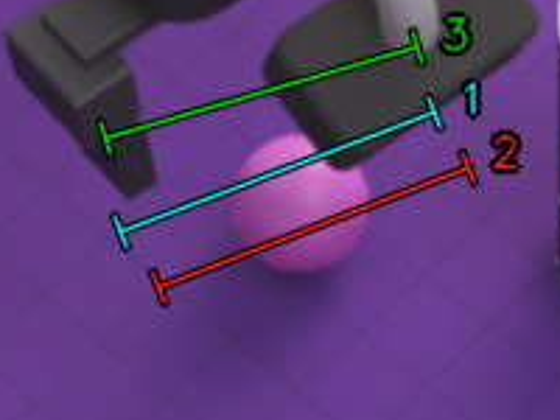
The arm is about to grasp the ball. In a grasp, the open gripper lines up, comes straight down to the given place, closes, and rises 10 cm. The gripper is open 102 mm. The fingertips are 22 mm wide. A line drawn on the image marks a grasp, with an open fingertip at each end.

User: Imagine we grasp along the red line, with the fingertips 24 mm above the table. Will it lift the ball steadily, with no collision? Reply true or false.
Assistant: true
